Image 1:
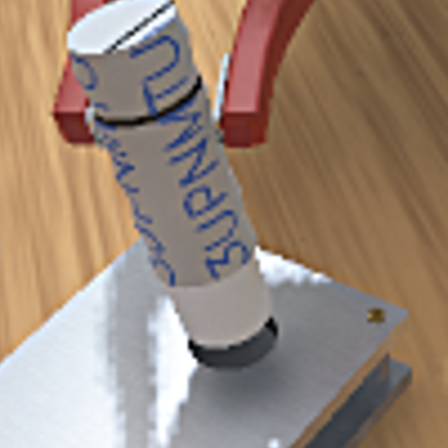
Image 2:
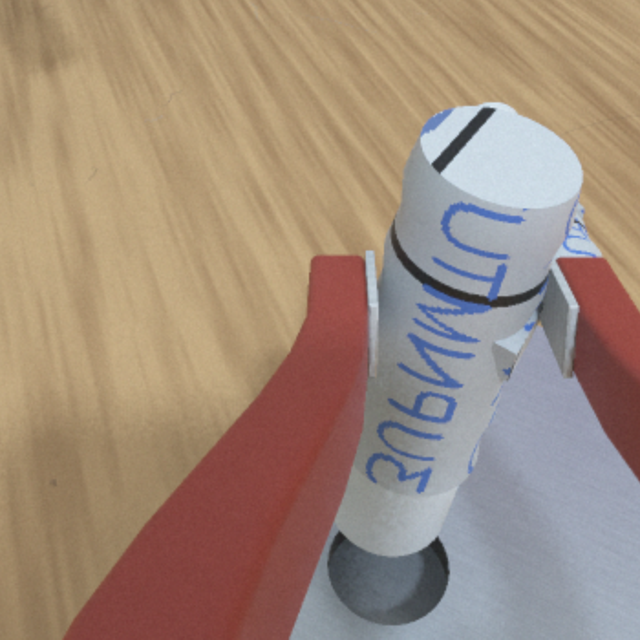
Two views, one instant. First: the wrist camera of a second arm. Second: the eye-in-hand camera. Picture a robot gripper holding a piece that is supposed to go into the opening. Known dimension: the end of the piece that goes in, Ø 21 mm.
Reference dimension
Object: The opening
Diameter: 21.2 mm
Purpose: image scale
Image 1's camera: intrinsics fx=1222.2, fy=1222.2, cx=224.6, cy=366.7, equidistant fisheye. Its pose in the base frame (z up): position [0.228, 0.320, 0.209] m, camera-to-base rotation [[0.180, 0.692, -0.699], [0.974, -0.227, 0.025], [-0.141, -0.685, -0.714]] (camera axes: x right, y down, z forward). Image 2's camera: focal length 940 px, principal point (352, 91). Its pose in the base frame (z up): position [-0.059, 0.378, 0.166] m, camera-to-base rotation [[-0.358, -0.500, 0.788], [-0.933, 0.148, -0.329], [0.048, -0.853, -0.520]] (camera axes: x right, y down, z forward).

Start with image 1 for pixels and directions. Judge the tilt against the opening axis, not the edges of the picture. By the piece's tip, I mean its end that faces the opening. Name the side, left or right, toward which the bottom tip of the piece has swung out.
right
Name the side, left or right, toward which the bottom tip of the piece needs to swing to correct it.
left
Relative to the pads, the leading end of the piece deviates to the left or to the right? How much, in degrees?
10 deg right
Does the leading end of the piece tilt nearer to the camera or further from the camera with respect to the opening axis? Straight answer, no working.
Nearer
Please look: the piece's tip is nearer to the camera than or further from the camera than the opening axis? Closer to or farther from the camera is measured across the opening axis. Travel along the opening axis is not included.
Nearer
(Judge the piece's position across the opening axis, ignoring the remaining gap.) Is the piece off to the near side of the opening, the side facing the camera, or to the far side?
near
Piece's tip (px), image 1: (227, 315)
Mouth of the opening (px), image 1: (232, 336)
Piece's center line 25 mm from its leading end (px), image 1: (195, 228)
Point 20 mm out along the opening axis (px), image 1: (219, 272)
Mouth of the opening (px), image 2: (388, 564)
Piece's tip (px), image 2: (384, 500)
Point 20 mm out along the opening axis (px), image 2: (396, 491)
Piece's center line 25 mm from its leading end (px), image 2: (416, 405)
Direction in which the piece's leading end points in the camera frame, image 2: [-0.18, 0.83, 0.53]
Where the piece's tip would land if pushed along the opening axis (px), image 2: (380, 540)
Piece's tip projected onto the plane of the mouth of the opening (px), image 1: (234, 350)
